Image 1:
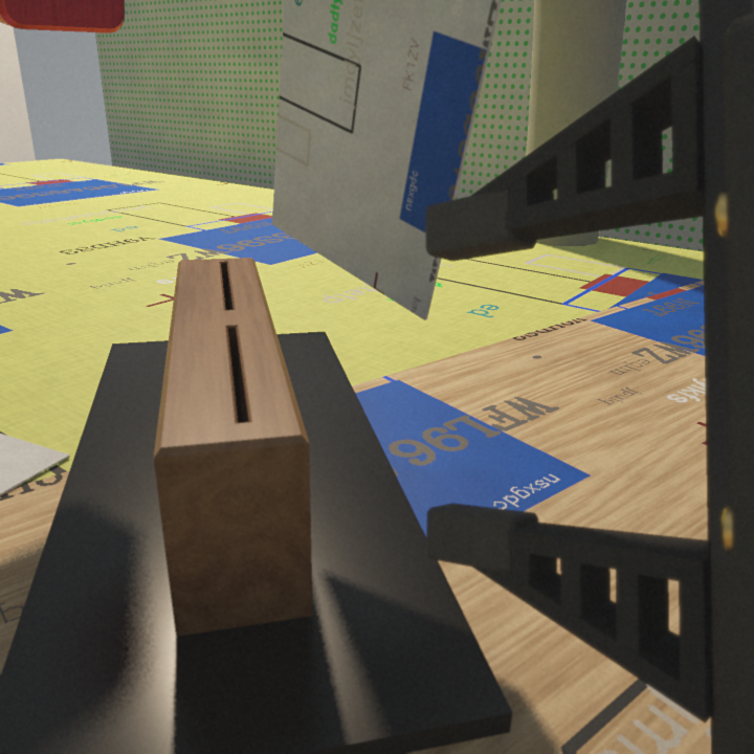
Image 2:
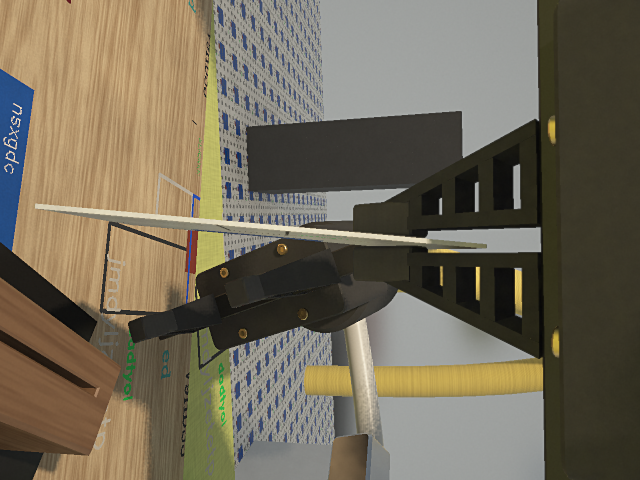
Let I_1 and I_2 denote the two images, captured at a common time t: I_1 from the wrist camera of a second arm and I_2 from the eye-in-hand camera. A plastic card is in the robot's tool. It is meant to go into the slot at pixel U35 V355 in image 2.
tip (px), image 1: (343, 268)
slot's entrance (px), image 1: (236, 365)
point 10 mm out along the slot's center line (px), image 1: (233, 323)
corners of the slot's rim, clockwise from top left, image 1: (227, 326), (235, 325), (249, 420), (237, 421)
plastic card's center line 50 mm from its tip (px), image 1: (372, 51)
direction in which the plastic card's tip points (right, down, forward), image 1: [-0.15, 0.78, 0.61]
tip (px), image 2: (94, 216)
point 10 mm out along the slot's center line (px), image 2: (71, 356)
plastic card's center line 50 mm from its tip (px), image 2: (300, 235)
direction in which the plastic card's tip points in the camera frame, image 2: [-0.99, -0.09, -0.08]
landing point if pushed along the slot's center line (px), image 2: (36, 219)
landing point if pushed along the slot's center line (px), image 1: (343, 330)
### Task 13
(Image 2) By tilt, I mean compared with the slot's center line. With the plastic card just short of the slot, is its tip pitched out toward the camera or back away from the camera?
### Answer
Out toward the camera
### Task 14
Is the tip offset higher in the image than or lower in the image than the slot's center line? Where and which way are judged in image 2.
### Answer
higher
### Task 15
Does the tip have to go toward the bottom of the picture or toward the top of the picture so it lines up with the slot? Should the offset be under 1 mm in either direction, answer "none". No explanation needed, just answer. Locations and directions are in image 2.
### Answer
down
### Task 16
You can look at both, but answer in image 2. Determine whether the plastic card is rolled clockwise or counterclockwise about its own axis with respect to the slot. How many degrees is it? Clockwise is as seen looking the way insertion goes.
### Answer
counterclockwise, 34.3°
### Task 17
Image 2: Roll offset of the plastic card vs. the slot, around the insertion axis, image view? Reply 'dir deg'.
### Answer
ccw 34.3
